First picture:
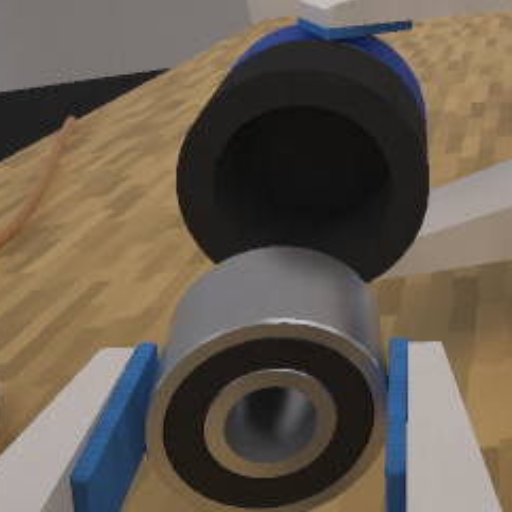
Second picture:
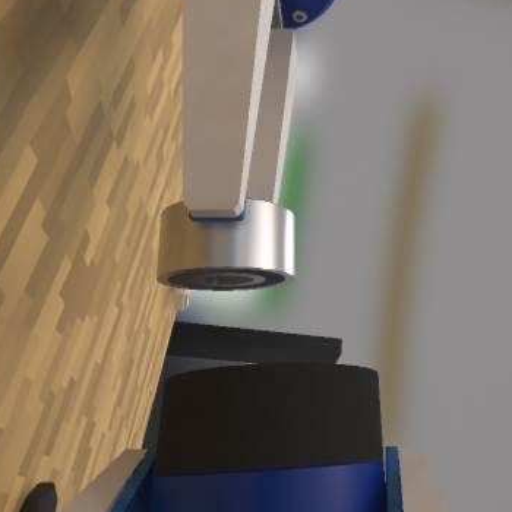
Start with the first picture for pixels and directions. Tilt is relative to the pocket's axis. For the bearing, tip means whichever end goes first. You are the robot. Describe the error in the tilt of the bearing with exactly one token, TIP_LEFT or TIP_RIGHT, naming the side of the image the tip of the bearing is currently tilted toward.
TIP_LEFT
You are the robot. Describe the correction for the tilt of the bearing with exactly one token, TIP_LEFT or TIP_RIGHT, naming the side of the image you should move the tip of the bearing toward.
TIP_RIGHT
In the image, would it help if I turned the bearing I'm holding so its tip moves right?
Yes
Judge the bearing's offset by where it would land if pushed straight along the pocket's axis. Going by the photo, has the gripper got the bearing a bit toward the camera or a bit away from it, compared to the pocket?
A bit away from the camera, 11 mm.
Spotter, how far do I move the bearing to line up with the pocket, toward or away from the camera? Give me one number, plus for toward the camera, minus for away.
+11 mm
